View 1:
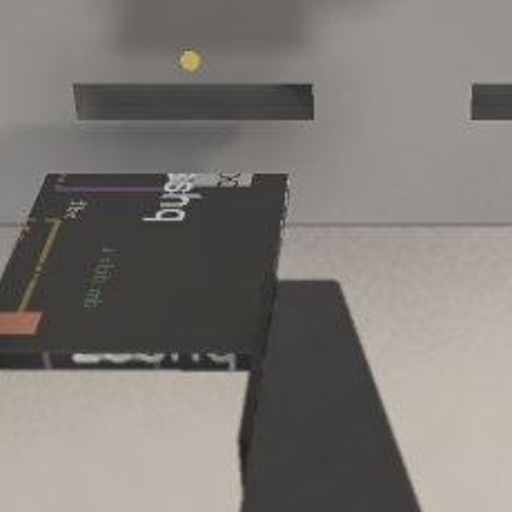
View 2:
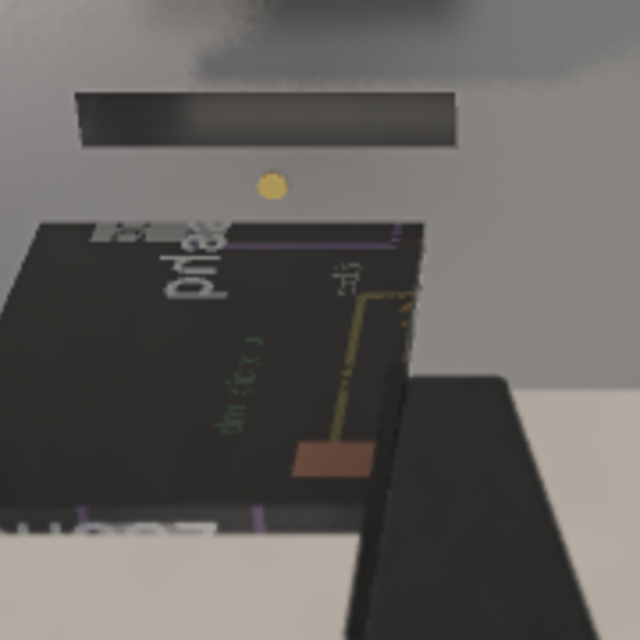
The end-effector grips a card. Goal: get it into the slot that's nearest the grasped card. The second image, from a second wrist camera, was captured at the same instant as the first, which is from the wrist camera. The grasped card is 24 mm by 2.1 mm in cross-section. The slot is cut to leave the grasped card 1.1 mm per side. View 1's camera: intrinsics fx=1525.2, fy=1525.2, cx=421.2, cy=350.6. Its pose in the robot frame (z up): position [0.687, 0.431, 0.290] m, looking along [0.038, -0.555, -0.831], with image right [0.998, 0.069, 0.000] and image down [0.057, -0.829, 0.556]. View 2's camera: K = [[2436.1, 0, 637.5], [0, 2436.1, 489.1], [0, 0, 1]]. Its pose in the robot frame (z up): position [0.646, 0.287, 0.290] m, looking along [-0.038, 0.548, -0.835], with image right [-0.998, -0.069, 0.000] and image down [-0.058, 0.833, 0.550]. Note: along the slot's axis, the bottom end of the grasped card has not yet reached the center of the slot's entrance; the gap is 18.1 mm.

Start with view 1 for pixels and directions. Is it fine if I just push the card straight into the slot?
Yes. It's lined up and straight, so guide it straight in.
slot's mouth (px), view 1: (194, 101)
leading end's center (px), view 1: (169, 182)
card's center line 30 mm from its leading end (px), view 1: (119, 348)
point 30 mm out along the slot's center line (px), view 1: (154, 237)
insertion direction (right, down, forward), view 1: [0.00, -0.56, 0.83]
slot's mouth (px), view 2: (267, 120)
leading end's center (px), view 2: (234, 235)
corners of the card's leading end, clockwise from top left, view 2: (41, 220), (425, 220), (426, 250), (45, 250)
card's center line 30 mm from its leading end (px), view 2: (156, 499)
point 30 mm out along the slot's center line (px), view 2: (202, 335)
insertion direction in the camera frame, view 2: [0.00, -0.55, 0.84]
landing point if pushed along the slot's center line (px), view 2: (271, 114)
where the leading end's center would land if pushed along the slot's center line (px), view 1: (191, 105)

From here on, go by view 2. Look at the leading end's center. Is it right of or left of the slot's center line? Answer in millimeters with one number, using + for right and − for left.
0.1
